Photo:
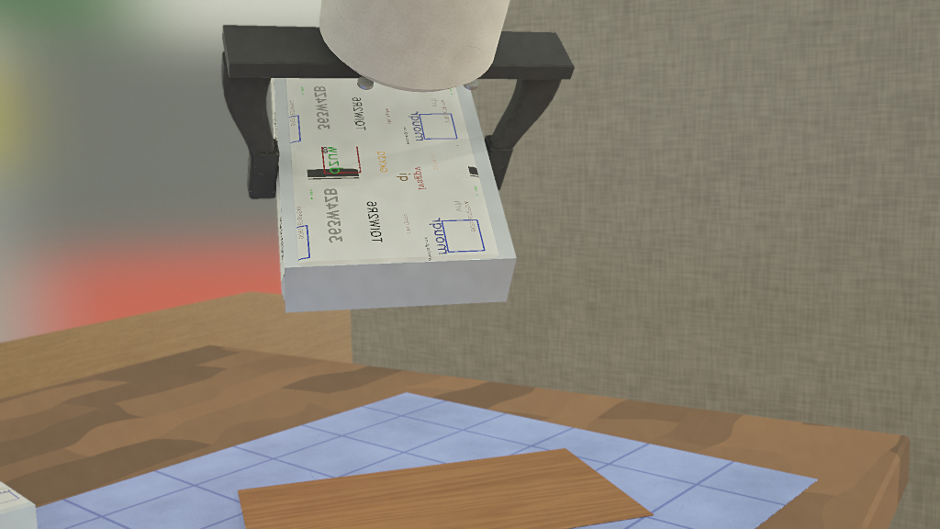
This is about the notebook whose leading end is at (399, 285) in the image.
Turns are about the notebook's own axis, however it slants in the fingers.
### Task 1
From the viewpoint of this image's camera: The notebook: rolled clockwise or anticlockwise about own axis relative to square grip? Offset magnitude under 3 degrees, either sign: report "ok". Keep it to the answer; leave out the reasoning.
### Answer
Anticlockwise

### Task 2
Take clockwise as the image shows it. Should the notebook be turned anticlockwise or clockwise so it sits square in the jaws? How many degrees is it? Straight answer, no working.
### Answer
5 degrees clockwise

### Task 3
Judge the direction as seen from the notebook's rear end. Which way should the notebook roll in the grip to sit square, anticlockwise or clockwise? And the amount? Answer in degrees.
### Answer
5 degrees anticlockwise
